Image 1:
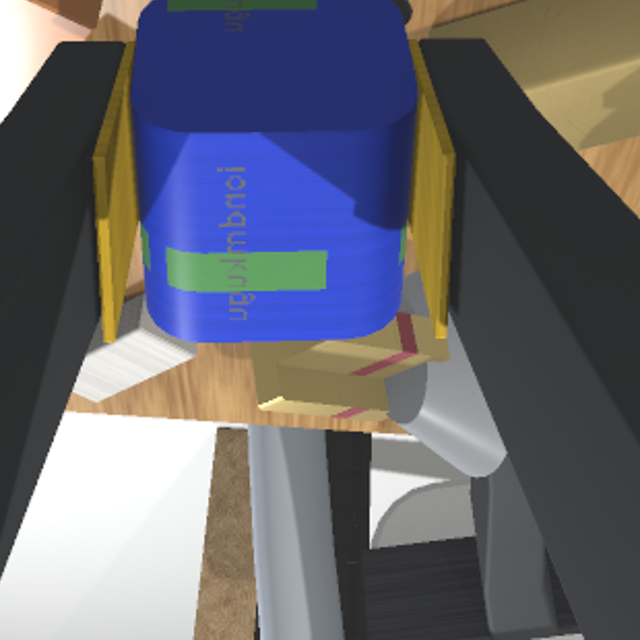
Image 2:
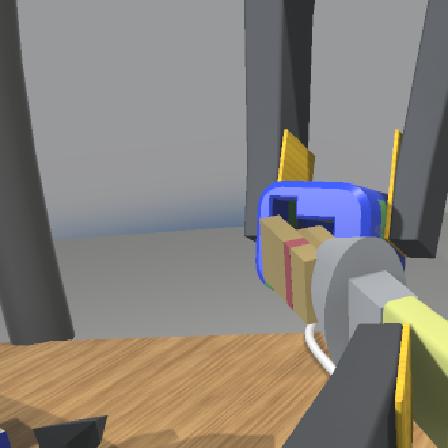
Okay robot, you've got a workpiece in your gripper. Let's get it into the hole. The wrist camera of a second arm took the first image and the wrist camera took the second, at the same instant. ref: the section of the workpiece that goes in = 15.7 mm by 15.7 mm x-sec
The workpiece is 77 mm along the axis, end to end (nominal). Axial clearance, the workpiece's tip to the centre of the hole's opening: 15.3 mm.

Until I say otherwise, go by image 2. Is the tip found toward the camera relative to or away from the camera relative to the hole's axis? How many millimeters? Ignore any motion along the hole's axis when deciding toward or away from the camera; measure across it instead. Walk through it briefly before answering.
Image 2: tip at (291, 241), hole at (301, 232)
Image 1: tip at (287, 337), hole at (255, 271)
Let g be the gap along the axis, d the offset away from image 2's camera, and s the offset downward in image 2
s ≈ 2.5 mm
In image 2 it looks 2.2 mm out along the axis: 0.42 g + 0.91 d - 0.01 s = 2.2
In image 1 it looks 9.0 mm out along the axis: 0.71 g + 0.03 d - 0.7 s = 9.0
Solving: g = 15.3 mm, d = -4.6 mm
Answer: toward, 4.6 mm

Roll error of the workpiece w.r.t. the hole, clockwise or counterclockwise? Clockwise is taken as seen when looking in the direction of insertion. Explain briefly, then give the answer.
Across its tip, its midline runs from (261, 247) to (319, 236)
Matched to the hole, that would run from (261, 245) to (319, 238)
So it's rolled about 5° counterclockwise
Answer: counterclockwise

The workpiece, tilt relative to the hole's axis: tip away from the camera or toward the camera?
away

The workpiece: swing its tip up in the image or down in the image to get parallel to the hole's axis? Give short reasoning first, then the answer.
Tip at (291, 241)
50 mm back along its center line: (392, 336)
If it were straight, that would be at (172, 232)
The difference has a component of 87.3 px down in the image
At about 5.18 px/mm, that's 87.3 / 5.18 = 16.9 mm
Its tail end leans asin(16.9 / 50) = 20° that way, so its tip points up in the image
Answer: down
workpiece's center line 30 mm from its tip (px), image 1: (424, 358)
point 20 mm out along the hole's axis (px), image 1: (256, 375)
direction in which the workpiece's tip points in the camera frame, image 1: [-0.71, -0.28, -0.65]
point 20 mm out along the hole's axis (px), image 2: (265, 229)
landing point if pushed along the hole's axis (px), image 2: (316, 243)
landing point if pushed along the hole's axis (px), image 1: (288, 256)

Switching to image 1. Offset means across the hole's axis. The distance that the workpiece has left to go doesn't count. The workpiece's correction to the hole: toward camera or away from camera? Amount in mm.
Toward camera, 2.8 mm.

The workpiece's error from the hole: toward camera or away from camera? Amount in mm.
Away from camera, 2.8 mm.
